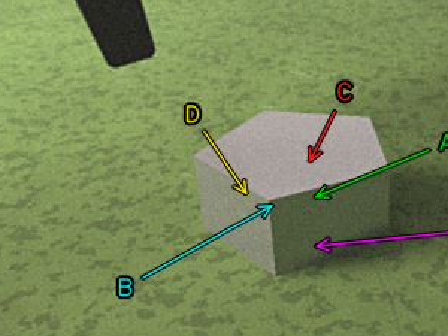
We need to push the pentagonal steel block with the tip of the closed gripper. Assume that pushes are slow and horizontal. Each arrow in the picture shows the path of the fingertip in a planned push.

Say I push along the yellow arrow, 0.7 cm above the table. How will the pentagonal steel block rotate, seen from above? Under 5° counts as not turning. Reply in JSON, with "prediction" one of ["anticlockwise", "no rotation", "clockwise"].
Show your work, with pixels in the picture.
The push goes from [203, 131] to [246, 193].
In the picture, it goes mostly down.
The center of mass is at [300, 183]. Projected to the push's height, it's at [301, 198].
The push's line passes left of the center of mass.
Pushing down, left of the center of mass, turns it counterclockwise.
Answer: {"prediction": "anticlockwise"}
